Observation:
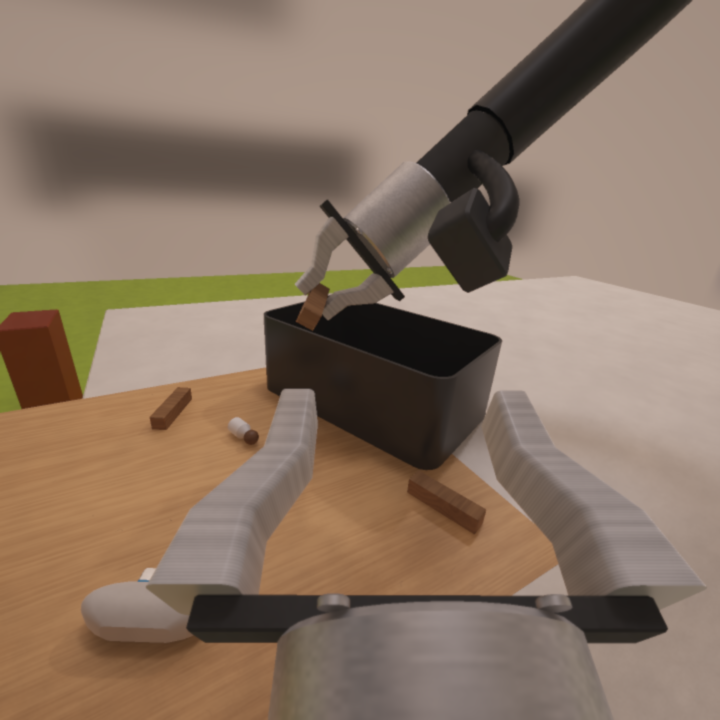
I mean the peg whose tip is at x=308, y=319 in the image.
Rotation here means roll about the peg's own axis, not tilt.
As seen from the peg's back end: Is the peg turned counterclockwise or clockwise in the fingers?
Clockwise
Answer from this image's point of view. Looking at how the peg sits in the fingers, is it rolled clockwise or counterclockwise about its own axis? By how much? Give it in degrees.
Counterclockwise, 19°
